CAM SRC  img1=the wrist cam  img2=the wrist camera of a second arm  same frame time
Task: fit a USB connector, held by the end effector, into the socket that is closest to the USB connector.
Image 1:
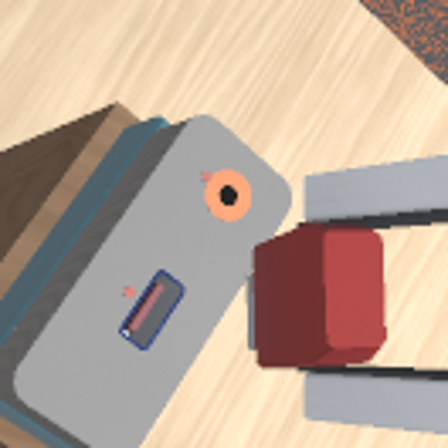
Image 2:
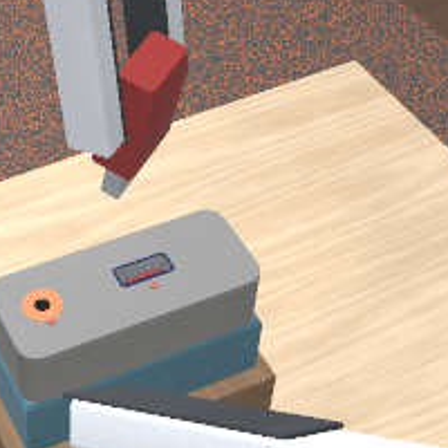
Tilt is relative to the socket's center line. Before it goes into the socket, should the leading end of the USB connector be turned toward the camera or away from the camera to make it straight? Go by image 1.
toward
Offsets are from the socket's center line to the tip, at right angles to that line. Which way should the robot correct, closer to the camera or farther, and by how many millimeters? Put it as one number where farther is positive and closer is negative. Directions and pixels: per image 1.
-6.7 mm
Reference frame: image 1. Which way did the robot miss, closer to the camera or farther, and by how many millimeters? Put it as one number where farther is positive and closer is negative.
+6.7 mm
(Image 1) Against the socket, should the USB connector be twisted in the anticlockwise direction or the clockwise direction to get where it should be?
clockwise
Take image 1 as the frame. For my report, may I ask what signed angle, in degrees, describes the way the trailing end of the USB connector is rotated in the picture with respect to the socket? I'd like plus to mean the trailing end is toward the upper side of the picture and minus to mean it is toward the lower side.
+4°
